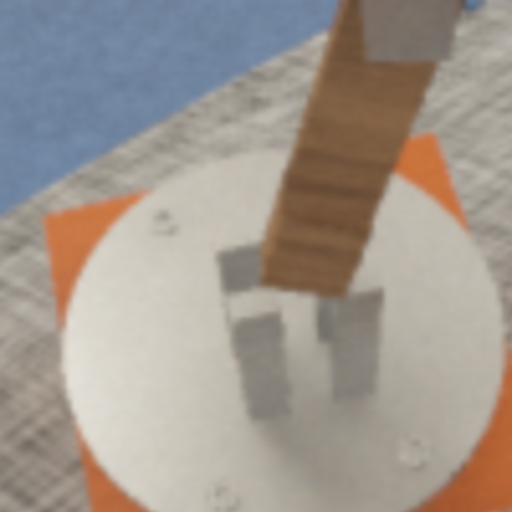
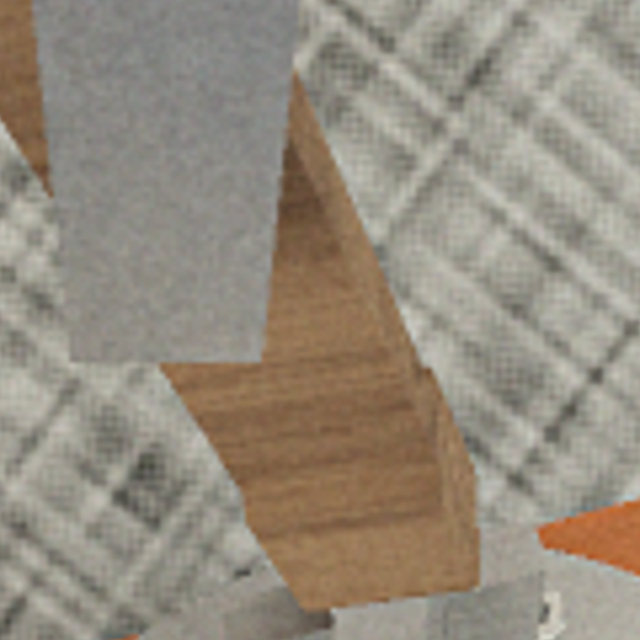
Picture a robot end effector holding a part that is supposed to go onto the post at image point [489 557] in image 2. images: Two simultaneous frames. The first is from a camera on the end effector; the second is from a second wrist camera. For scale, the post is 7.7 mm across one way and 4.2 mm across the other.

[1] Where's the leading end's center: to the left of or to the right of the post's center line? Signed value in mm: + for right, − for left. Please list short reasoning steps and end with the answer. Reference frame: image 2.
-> Leading end at [388, 539], post at [489, 557]
Gap along the axis ≈ 6.3 mm
Pushed straight on, it lands at [386, 587]
Its miss has a component of 100.6 px left
Scale that way ≈ 14.14 px/mm
Offset = 100.6 / 14.14 = 7.1 mm
Answer: -7.1
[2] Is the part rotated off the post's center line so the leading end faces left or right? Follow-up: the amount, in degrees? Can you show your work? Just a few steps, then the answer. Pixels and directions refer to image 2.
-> Leading end at [388, 539]
30 mm back along its center line: [284, 344]
If it were straight, that would be at [401, 260]
The difference has a component of 109.8 px left
At about 17.31 px/mm, that's 109.8 / 17.31 = 6.3 mm
Its rear end leans asin(6.3 / 30) = 12° that way, so its leading end points right
Answer: right, 12°
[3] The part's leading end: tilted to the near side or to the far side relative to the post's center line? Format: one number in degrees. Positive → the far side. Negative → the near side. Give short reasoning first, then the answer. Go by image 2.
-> Leading end at [388, 539]
30 mm back along its center line: [284, 344]
If it were straight, that would be at [401, 260]
The difference has a component of 77.3 px to the near side
At about 14.67 px/mm, that's 77.3 / 14.67 = 5.3 mm
Its rear end leans asin(5.3 / 30) = 10° that way, so its leading end points to the far side
Answer: +10
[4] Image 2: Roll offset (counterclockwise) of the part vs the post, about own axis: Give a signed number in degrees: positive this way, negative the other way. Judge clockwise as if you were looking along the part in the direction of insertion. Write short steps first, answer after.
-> Across its leading end, its midline runs from [299, 552] to [479, 527]
Matched to the post, that would run from [303, 574] to [474, 504]
So it's rolled about 15° clockwise
Answer: -15
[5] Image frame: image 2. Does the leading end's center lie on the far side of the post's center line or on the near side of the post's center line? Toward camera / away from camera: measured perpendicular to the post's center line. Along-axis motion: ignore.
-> near side
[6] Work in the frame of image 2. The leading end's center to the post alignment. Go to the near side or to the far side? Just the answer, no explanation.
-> far side
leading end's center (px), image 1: [303, 270]
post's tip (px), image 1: [253, 302]
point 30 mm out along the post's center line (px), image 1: [239, 191]
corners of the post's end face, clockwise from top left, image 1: [225, 296], [276, 285], [282, 309], [231, 320]
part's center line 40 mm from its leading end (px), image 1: [375, 69]
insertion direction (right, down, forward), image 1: [-0.06, 0.39, 0.92]
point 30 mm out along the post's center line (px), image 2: [520, 293]
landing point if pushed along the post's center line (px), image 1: [304, 291]
